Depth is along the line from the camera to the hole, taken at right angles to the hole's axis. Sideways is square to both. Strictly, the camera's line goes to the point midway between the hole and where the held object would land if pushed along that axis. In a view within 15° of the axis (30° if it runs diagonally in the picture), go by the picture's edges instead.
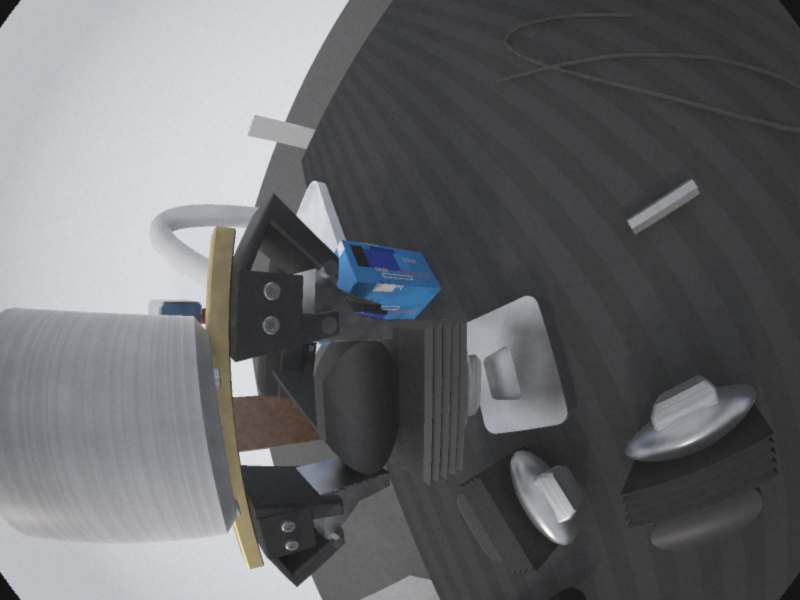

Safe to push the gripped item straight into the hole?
Not yet. Swing the gripped item's tail end 5 degrees towards the camera, pivoting on its tip. Twist it 20 degrees counterclockwise, as seen from its tail end. Move the gripped item 2 mm down in the image and 1 mm towards the camera. Then guide it straight in.
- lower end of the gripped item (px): (469, 381)
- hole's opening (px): (501, 375)
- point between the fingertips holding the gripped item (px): (372, 403)
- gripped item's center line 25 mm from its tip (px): (426, 390)
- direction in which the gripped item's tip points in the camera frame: [0.83, 0.01, 0.55]
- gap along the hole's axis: 24 mm
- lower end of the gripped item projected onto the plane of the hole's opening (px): (498, 373)
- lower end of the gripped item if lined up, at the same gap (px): (472, 384)
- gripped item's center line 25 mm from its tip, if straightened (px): (430, 390)
